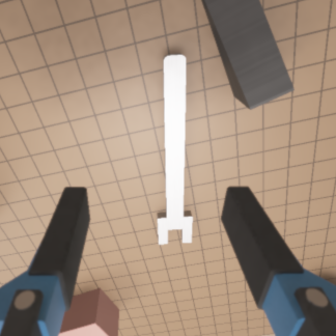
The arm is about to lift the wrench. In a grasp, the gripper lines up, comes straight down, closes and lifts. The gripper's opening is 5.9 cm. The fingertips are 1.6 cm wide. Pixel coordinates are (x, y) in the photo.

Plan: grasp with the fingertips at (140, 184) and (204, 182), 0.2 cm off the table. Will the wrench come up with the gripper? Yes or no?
Yes
